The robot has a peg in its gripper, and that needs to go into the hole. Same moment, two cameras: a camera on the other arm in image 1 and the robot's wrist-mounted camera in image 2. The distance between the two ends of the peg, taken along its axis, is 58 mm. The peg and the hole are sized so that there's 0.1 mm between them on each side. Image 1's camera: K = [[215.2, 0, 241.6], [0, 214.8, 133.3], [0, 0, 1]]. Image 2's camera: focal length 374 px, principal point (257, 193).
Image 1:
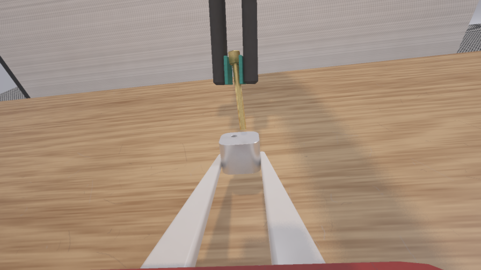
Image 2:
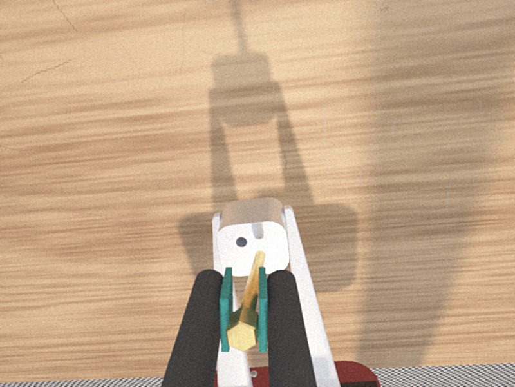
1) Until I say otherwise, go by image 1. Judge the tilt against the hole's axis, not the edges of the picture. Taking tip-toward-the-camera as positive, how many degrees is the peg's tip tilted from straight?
12 degrees

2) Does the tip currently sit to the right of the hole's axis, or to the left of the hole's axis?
right

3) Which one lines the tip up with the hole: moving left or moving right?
left

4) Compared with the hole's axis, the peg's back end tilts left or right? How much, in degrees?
2 deg left

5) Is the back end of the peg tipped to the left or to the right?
left

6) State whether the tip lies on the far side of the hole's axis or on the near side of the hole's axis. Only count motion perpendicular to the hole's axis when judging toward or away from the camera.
near side

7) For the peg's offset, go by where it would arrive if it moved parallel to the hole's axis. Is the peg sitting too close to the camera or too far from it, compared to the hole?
Too close

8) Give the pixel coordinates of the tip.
(243, 129)

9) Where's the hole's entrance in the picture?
(234, 136)

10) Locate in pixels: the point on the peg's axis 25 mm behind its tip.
(239, 97)

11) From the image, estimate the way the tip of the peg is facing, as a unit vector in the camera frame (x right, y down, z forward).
[0.12, 0.98, 0.14]

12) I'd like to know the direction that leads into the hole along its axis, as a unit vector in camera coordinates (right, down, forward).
[0.08, 0.94, 0.34]

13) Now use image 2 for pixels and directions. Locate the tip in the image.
(260, 255)

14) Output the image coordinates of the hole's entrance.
(241, 242)

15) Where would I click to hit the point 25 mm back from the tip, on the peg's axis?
(254, 282)

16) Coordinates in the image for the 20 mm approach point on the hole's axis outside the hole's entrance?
(238, 269)

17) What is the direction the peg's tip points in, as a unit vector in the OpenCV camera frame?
[0.10, -0.23, 0.97]

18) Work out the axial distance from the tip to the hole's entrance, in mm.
6.1

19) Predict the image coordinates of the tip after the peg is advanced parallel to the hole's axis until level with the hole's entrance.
(260, 247)

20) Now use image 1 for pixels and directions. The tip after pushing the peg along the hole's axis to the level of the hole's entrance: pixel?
(243, 136)

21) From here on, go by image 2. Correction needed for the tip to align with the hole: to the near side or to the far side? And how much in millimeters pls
1.8 mm to the near side

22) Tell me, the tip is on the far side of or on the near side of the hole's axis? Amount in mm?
1.8 mm to the far side
